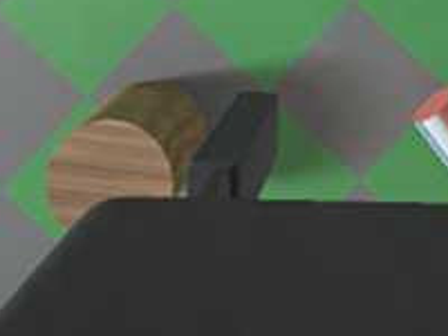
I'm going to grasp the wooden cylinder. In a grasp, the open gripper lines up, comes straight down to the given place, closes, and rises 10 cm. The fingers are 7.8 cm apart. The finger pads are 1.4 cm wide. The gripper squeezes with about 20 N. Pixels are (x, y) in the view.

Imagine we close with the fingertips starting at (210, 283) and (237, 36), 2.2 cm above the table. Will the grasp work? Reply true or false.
false
